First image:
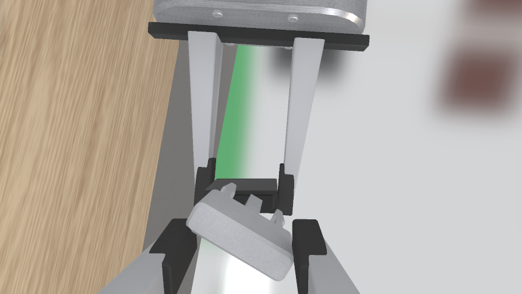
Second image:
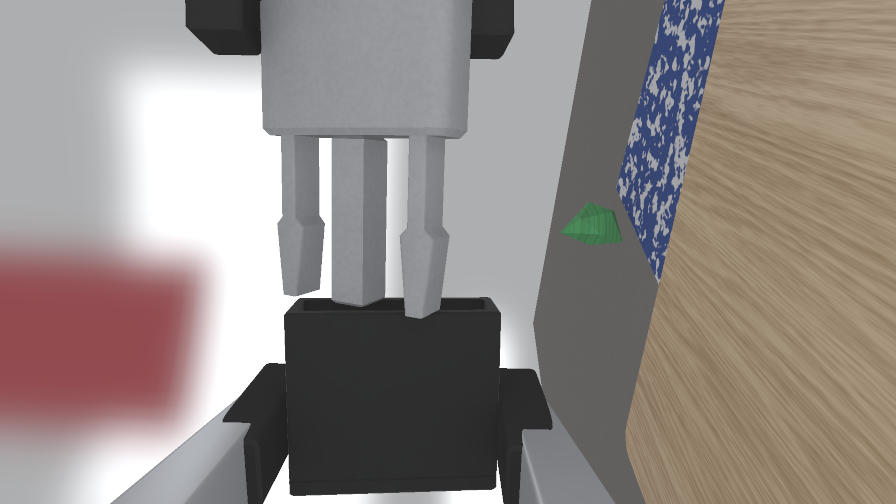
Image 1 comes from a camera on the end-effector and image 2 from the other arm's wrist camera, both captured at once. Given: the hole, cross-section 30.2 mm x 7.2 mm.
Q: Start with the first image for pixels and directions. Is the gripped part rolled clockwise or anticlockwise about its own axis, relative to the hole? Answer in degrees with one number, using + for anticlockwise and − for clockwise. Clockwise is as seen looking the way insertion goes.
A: -30

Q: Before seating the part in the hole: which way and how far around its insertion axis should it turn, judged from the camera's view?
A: counterclockwise 30°

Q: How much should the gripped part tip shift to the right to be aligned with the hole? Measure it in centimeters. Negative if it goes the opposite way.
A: -0.56

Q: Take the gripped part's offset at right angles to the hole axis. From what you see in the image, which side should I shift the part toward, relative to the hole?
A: The left

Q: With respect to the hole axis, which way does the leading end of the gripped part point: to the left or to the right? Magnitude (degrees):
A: right, 1°

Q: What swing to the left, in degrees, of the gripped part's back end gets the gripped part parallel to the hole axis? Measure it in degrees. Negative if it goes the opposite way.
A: -1

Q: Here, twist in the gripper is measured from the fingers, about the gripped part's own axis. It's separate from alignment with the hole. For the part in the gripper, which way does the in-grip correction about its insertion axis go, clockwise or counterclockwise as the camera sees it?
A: counterclockwise

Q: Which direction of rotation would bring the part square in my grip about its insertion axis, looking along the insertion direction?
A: Counterclockwise

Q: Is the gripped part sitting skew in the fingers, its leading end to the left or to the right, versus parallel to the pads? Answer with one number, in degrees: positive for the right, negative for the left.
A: 2

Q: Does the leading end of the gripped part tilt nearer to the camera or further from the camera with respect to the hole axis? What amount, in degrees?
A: further, 1°
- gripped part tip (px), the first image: (253, 203)
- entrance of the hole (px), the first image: (240, 202)
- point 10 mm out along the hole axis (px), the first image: (237, 208)
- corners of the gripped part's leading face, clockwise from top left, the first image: (231, 181), (282, 211), (275, 224), (224, 194)
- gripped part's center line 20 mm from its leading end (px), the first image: (248, 216)
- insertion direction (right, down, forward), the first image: [0.05, -0.07, 1.00]
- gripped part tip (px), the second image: (358, 301)
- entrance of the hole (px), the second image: (394, 304)
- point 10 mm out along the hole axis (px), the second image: (394, 243)
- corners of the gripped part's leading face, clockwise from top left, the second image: (282, 294), (308, 286), (441, 308), (421, 318)
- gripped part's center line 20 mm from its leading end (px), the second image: (359, 176)
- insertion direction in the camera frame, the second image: [-0.01, 0.99, 0.14]
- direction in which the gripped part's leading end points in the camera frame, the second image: [-0.03, 0.99, 0.16]
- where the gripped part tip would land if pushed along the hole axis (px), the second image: (358, 304)
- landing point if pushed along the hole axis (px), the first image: (253, 202)

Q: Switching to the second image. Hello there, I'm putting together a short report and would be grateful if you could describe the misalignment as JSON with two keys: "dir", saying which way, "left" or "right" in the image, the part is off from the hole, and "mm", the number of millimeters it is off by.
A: {"dir": "left", "mm": 5.8}

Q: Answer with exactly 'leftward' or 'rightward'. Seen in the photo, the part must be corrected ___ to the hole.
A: rightward
